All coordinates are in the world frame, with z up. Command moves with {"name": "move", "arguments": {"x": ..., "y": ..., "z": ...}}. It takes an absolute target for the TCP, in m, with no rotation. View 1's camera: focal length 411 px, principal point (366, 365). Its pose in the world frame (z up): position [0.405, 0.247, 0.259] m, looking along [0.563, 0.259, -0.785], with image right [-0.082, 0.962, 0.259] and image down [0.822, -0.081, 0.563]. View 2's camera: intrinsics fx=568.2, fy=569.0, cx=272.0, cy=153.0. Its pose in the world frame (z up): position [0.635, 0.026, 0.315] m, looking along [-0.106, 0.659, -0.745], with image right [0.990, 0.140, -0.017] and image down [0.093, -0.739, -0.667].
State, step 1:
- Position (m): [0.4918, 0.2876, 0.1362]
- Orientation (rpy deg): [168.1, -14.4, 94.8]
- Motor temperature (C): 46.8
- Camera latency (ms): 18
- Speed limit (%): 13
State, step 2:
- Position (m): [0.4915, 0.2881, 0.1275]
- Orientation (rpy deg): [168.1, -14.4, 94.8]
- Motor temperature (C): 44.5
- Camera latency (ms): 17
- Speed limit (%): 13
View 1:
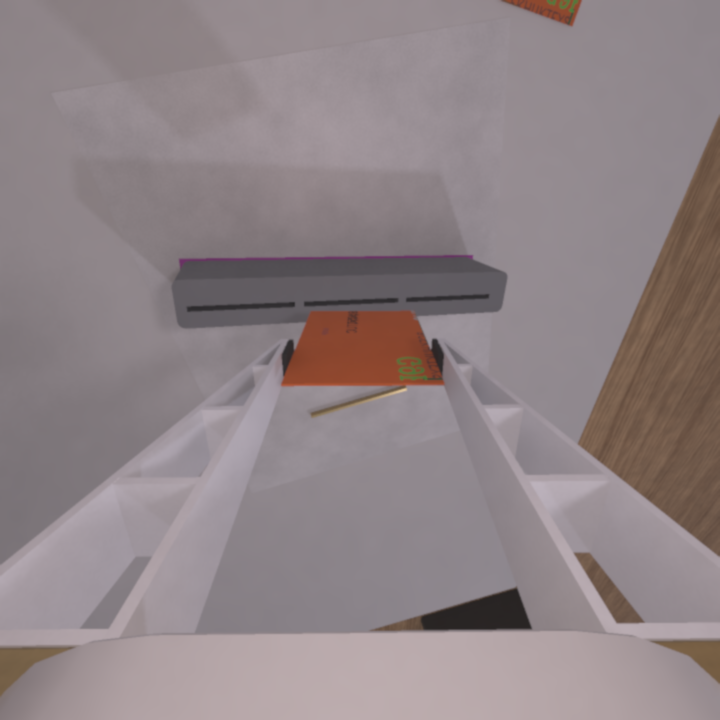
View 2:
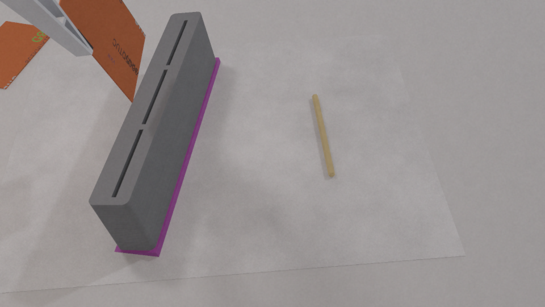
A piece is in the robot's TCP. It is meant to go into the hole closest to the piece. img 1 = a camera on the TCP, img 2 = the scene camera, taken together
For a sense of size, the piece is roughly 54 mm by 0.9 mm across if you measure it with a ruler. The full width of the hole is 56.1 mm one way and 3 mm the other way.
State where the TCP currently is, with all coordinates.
[0.4915, 0.2881, 0.1275]
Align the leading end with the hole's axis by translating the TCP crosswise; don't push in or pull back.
{"name": "move", "arguments": {"x": 0.4939, "y": 0.2890, "z": 0.1279}}
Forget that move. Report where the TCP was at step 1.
[0.4918, 0.2876, 0.1362]
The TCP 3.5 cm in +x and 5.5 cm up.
{"name": "move", "arguments": {"x": 0.5265, "y": 0.2881, "z": 0.1825}}
